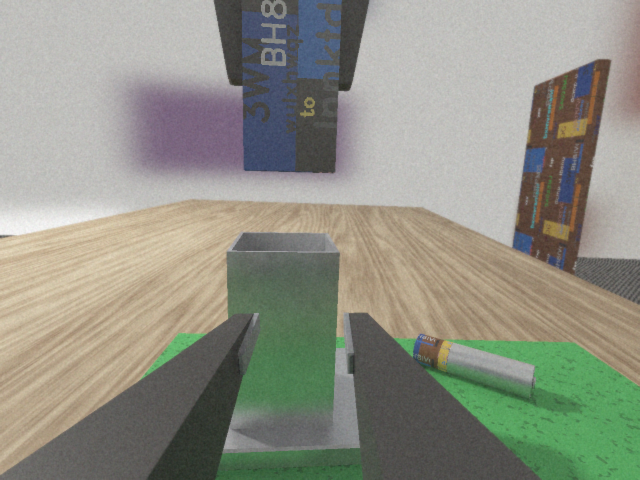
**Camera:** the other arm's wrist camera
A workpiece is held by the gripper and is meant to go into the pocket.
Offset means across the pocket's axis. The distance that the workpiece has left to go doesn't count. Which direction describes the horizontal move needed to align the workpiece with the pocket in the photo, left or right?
Left
